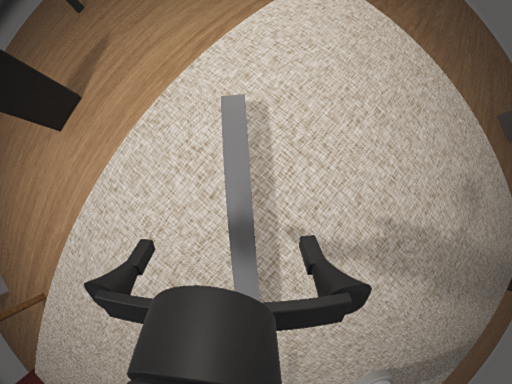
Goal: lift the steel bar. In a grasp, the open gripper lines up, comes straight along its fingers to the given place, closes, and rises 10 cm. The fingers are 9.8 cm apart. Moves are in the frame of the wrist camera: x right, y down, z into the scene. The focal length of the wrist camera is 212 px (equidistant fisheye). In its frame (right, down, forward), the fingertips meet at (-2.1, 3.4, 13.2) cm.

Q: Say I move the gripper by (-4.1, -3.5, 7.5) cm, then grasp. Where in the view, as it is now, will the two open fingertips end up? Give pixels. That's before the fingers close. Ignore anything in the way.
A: (151, 192) and (242, 188)

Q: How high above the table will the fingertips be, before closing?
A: 1.0 cm

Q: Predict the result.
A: A finger hits the steel bar on the way in.

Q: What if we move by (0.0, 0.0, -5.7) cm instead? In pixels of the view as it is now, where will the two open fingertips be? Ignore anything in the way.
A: (102, 271) and (327, 273)

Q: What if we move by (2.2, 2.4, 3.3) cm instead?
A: (198, 264) and (315, 259)

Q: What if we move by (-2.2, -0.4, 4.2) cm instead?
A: (153, 228) and (262, 226)

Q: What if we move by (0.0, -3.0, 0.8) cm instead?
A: (157, 200) and (297, 194)
